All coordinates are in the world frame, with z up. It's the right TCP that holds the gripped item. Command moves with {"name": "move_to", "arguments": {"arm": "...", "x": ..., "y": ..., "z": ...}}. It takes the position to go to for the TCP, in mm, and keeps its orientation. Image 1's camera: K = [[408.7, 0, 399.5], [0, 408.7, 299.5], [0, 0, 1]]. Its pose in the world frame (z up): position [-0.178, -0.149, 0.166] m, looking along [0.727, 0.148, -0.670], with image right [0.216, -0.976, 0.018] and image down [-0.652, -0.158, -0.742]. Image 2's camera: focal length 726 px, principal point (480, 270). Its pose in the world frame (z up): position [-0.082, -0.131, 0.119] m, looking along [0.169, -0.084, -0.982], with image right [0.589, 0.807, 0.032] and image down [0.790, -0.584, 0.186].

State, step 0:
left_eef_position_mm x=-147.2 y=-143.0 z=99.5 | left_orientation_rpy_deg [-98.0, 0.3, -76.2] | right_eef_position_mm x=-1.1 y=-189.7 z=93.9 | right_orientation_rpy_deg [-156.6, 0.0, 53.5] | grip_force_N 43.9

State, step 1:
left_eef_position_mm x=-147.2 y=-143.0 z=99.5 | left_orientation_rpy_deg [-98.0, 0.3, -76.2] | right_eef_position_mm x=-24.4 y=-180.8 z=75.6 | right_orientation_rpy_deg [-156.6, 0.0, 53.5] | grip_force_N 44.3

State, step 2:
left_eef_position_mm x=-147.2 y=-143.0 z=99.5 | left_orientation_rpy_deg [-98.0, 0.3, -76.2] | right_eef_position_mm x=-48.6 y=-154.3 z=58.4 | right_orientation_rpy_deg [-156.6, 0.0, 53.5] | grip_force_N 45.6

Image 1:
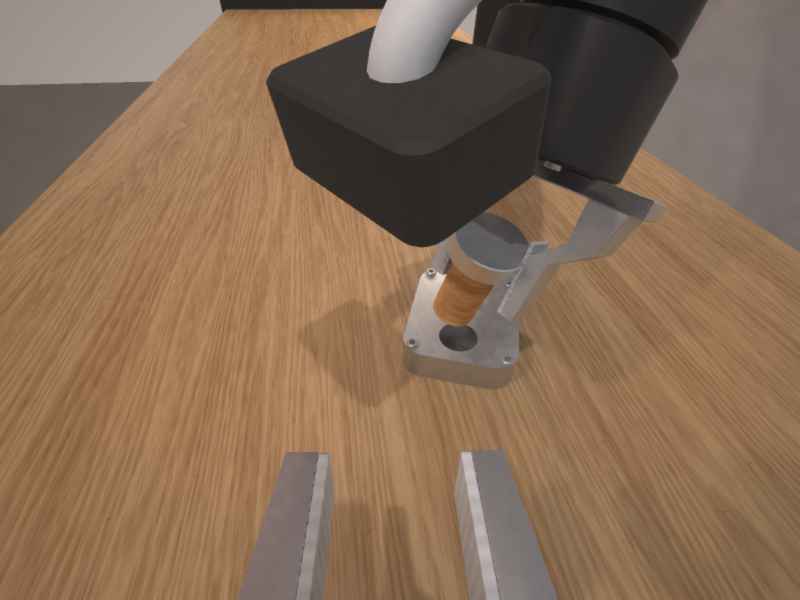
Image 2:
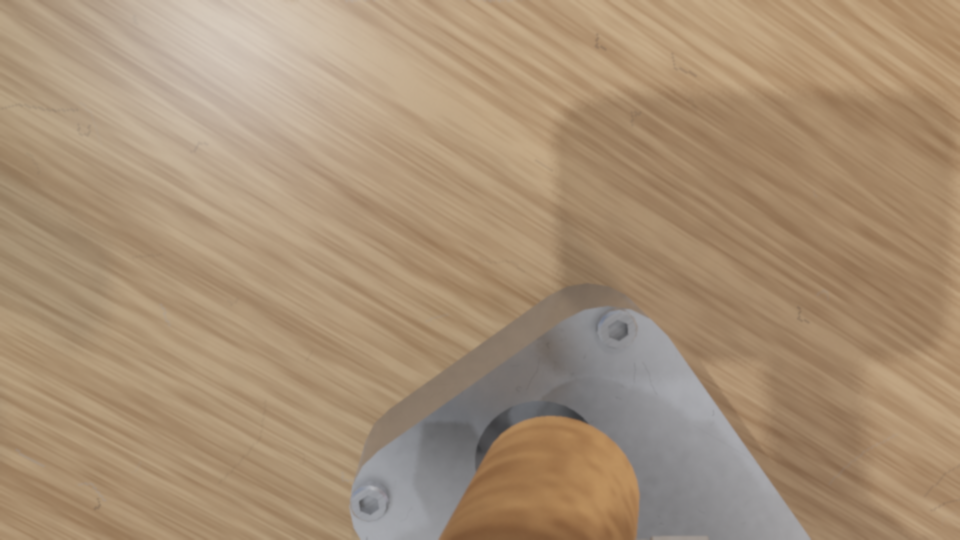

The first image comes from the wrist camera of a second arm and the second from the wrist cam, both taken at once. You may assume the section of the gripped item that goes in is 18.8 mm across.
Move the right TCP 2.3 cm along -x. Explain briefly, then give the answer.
Now at x=-48.6 y=-154.3 z=58.4
Move by x=-23.0 y=0.0 z=0.0
x: -48.6 - 23.0 = -71.6
y: -154.3 + 0.0 = -154.3
z: 58.4 + 0.0 = 58.4
Answer: {"name": "move_to", "arguments": {"arm": "right", "x": -71.6, "y": -154.3, "z": 58.4}}
